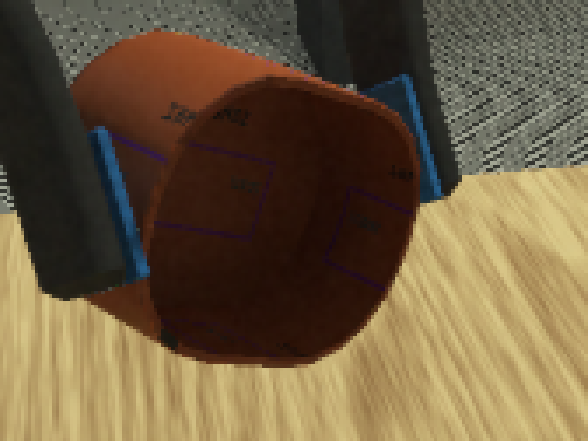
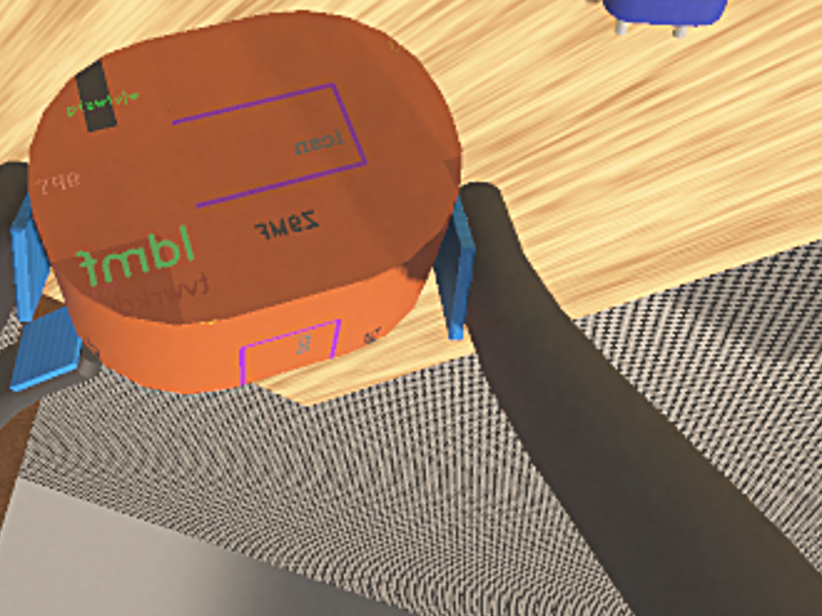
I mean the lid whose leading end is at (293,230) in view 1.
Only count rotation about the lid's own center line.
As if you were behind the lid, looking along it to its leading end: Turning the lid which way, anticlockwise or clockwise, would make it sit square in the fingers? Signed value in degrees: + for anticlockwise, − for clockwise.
-19
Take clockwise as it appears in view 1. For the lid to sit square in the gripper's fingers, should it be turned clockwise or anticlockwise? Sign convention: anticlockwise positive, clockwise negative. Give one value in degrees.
19
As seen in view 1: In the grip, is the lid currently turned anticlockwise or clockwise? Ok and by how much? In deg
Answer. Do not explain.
clockwise, 19°
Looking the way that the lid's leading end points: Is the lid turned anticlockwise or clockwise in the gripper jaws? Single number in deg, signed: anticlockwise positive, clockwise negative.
19
